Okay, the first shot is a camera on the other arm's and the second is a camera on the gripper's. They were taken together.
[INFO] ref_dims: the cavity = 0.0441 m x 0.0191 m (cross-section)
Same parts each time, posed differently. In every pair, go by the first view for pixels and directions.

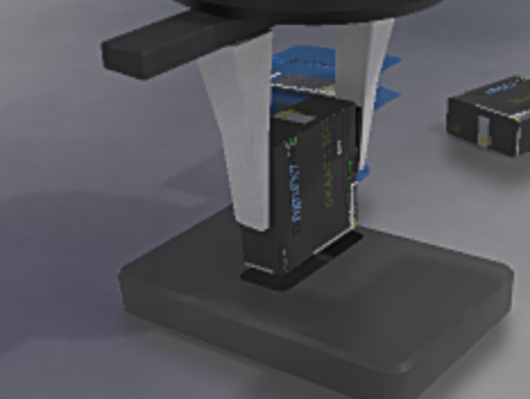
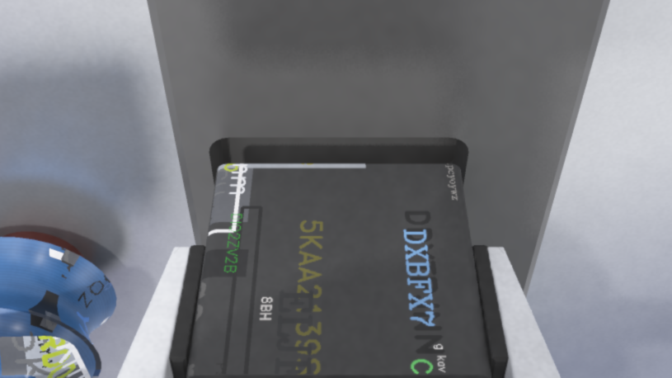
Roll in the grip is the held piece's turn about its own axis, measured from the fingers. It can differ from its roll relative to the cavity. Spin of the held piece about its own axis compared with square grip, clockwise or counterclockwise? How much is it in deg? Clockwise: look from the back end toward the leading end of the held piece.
0°
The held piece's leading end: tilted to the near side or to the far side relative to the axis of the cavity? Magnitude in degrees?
0°
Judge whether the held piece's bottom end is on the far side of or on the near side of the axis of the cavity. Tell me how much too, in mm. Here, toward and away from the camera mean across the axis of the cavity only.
0 mm
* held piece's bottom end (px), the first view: (302, 243)
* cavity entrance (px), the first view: (303, 255)
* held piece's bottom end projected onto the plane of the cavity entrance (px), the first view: (303, 255)
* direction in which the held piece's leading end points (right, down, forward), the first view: [0.07, 0.78, 0.62]
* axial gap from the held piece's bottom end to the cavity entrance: 4 mm

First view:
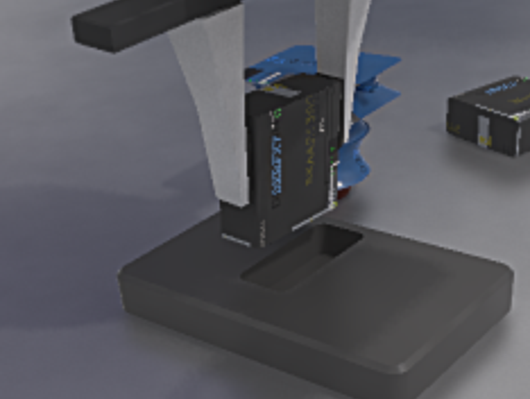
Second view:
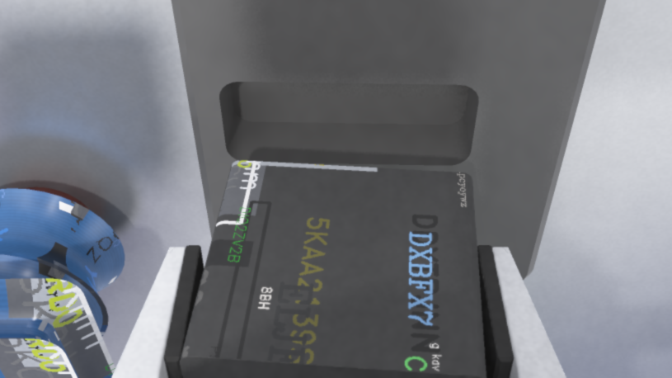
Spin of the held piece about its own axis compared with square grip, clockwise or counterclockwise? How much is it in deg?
0°
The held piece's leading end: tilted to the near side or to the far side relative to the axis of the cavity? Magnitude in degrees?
near side, 1°
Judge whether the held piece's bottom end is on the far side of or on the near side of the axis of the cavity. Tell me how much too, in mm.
far side, 4 mm
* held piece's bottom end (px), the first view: (280, 219)
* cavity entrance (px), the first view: (303, 255)
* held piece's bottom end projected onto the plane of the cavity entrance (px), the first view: (282, 250)
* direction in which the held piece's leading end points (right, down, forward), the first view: [0.00, 0.79, 0.61]
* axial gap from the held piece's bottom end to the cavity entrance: 10 mm

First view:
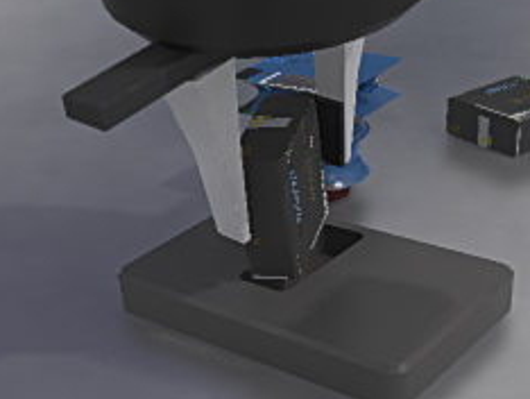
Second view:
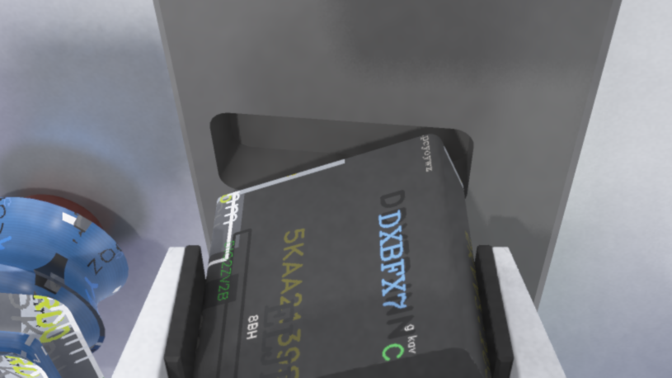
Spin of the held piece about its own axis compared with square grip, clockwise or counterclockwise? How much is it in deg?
counterclockwise, 23°
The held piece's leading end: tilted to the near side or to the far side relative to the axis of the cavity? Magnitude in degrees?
far side, 6°
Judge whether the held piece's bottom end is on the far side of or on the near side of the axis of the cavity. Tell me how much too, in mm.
far side, 3 mm
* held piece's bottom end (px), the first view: (291, 241)
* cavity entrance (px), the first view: (303, 255)
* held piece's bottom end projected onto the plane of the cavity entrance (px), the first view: (291, 252)
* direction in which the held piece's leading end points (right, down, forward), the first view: [0.15, 0.71, 0.69]
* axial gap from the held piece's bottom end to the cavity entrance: 4 mm

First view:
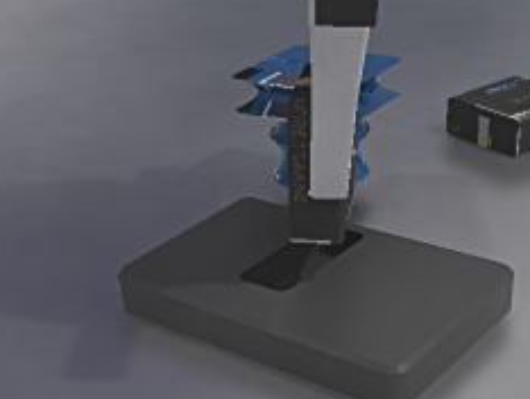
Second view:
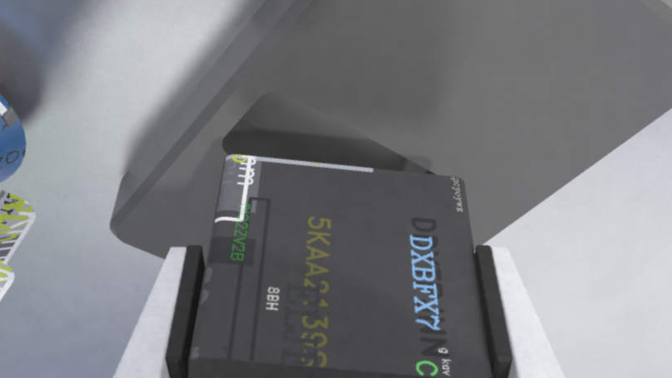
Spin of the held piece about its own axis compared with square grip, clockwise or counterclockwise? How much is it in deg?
clockwise, 7°
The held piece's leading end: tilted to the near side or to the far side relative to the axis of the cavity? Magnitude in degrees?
near side, 1°
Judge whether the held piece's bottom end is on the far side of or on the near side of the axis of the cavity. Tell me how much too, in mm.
0 mm
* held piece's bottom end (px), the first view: (323, 214)
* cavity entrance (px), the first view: (303, 255)
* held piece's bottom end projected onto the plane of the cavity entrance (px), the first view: (325, 254)
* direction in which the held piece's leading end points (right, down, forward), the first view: [0.03, 0.79, 0.61]
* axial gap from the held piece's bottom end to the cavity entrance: 13 mm

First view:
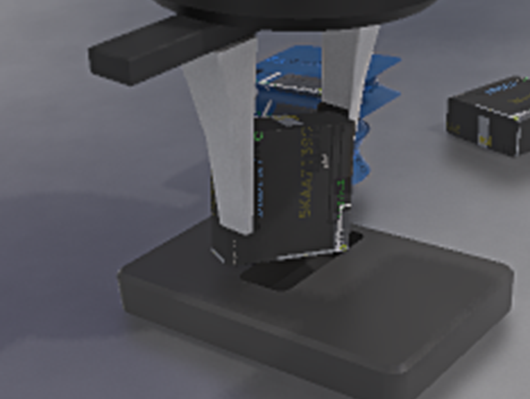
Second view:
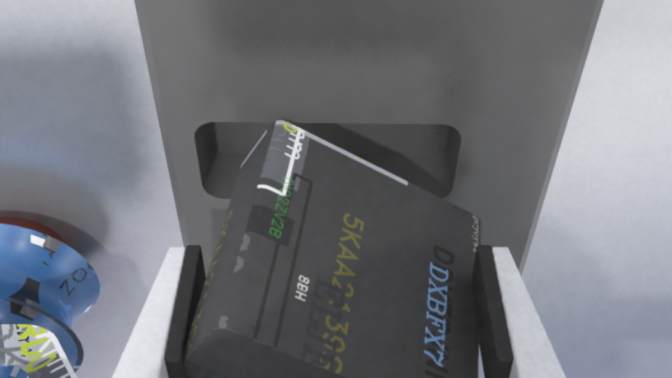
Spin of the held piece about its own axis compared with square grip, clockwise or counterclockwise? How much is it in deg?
clockwise, 29°
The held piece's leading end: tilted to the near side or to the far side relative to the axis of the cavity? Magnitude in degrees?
near side, 6°
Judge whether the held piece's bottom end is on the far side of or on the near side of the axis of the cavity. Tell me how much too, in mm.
near side, 2 mm
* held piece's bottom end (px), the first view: (280, 249)
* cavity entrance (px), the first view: (303, 255)
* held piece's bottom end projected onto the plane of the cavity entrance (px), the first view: (281, 260)
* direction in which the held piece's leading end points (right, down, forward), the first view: [-0.02, 0.85, 0.53]
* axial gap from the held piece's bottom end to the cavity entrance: 4 mm
